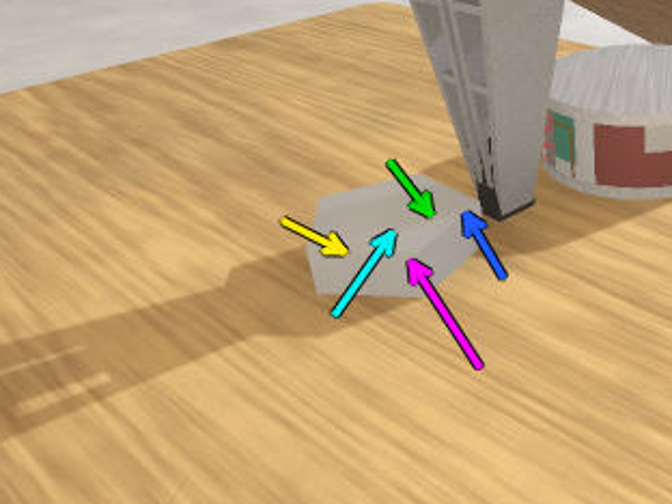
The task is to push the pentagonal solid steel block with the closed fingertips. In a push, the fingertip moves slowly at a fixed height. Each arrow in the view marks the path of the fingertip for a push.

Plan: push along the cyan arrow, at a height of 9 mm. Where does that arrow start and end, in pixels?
From [335, 313] to [391, 234]

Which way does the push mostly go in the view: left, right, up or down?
up

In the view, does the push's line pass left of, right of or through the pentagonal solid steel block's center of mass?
Through it

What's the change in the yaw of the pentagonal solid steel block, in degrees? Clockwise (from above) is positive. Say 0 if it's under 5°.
0
